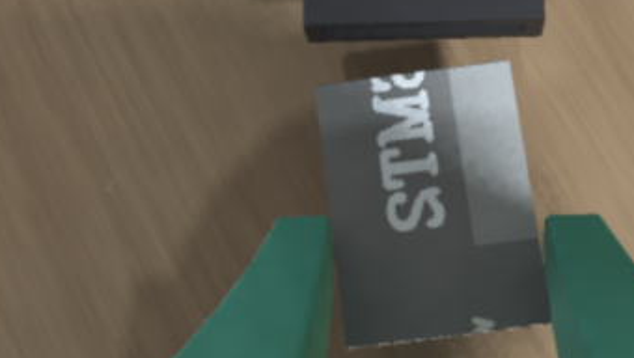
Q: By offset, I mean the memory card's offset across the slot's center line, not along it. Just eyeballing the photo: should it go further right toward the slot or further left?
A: It should go further right.

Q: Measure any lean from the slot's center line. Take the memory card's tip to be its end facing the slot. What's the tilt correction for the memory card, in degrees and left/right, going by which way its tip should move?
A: 7° right

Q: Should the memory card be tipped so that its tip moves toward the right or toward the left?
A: Its tip should move toward the right.

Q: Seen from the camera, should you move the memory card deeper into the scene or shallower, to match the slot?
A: Shallower

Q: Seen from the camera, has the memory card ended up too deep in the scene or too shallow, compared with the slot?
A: Too deep
